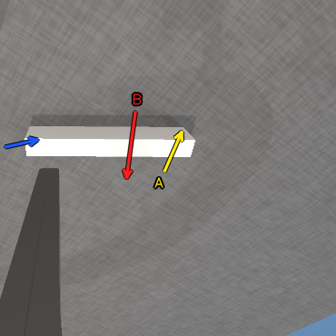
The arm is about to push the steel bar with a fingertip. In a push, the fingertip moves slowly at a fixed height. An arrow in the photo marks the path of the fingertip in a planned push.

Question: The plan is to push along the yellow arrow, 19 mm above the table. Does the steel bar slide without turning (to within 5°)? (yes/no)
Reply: no
